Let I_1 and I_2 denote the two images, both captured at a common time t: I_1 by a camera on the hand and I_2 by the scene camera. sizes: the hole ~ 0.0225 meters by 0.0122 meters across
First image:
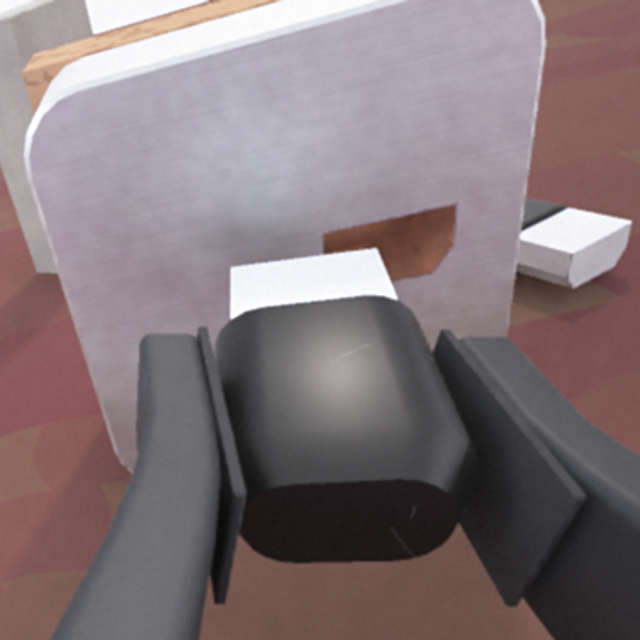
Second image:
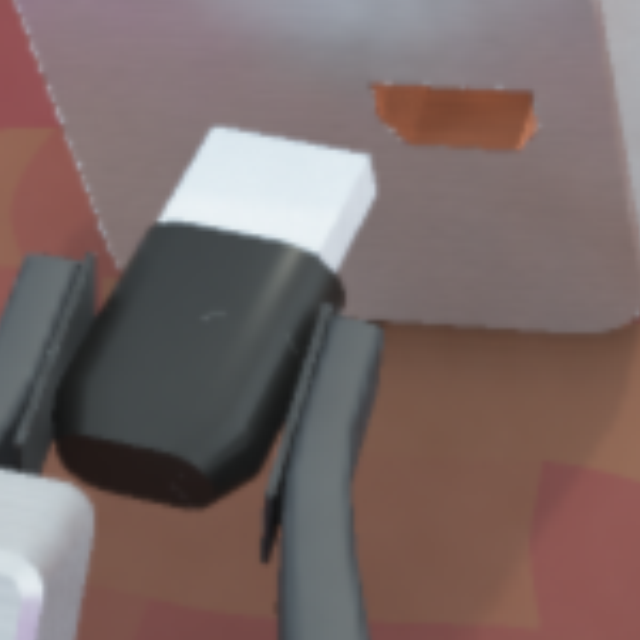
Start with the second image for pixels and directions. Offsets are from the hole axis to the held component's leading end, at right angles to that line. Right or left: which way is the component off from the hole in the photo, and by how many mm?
Left, 18.0 mm
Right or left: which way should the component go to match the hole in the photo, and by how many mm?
Right, 18.0 mm
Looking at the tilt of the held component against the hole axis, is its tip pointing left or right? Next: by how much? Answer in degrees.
7 degrees right
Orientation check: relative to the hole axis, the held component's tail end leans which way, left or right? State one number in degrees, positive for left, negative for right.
7
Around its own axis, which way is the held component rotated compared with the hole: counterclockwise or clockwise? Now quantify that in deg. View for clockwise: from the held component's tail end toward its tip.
2 degrees clockwise
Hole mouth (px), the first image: (388, 251)
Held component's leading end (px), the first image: (303, 291)
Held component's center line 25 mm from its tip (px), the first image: (318, 376)
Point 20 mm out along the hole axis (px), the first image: (429, 302)
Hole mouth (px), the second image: (456, 117)
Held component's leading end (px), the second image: (298, 170)
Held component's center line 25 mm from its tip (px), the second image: (223, 308)
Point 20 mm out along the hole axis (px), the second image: (423, 225)
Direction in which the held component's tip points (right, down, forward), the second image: [0.25, -0.71, 0.66]
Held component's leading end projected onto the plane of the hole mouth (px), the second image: (326, 92)
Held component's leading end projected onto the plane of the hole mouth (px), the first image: (285, 255)
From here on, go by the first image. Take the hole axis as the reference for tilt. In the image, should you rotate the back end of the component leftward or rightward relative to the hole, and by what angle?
Rightward, 7°
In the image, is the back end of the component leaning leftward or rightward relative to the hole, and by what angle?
Leftward, 7°
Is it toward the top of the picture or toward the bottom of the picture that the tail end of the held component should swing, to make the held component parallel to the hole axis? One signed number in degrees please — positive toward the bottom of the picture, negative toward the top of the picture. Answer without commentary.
-1
